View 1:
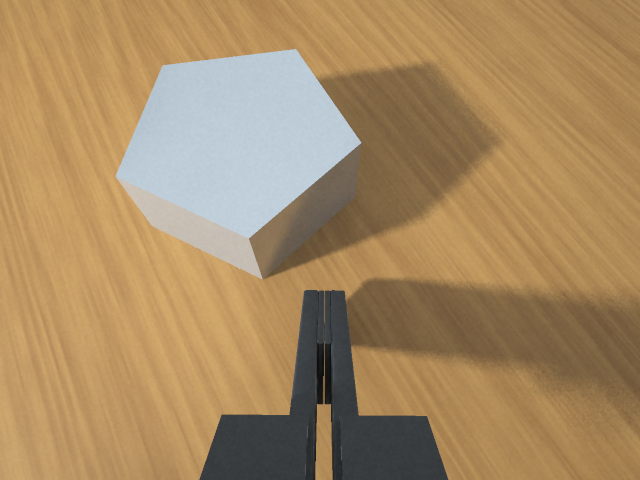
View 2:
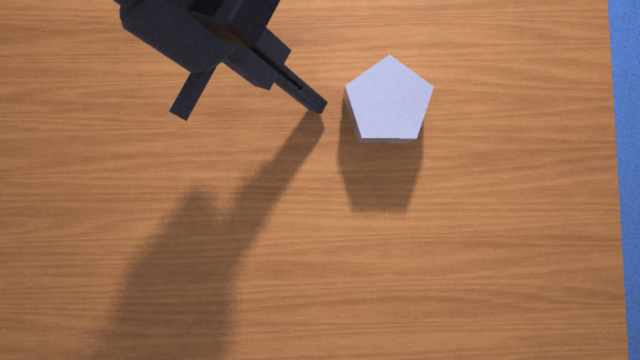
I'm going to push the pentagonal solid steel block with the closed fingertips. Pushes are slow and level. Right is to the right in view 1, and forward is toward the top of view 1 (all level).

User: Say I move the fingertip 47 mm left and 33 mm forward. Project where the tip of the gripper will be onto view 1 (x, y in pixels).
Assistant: (181, 220)

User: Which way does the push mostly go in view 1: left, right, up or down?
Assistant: left

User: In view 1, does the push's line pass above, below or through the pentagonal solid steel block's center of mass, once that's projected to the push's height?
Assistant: Below it

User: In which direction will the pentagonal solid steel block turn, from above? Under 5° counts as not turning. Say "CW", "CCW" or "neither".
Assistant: CW
